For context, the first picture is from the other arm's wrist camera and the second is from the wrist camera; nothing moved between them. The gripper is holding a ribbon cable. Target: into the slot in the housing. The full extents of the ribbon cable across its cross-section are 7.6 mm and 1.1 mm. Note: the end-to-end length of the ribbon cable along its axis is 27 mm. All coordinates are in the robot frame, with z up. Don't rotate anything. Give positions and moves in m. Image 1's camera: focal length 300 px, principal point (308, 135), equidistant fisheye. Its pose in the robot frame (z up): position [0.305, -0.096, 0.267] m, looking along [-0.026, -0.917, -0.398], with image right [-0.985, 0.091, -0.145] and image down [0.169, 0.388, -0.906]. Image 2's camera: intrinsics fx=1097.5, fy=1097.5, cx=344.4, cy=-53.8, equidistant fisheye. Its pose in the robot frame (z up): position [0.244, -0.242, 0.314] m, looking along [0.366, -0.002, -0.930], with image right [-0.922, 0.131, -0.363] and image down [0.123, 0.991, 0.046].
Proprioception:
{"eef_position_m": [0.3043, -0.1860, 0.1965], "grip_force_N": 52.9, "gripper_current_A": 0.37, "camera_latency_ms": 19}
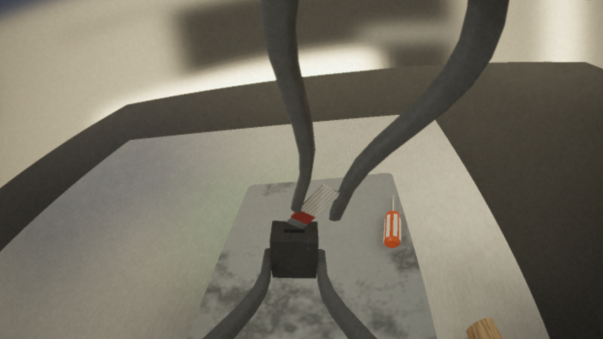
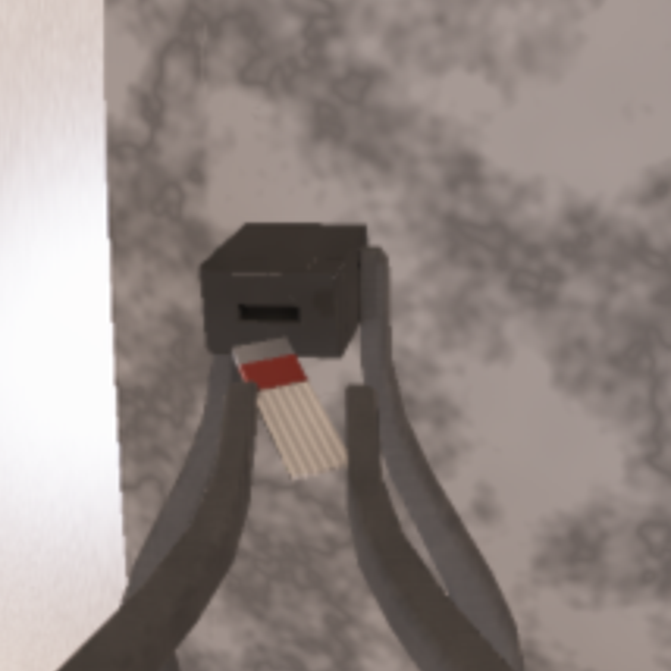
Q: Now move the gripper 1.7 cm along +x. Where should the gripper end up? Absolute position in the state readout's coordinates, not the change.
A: [0.3213, -0.1860, 0.1965]

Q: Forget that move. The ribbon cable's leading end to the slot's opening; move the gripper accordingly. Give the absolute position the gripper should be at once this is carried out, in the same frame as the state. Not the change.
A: [0.3050, -0.1886, 0.1910]
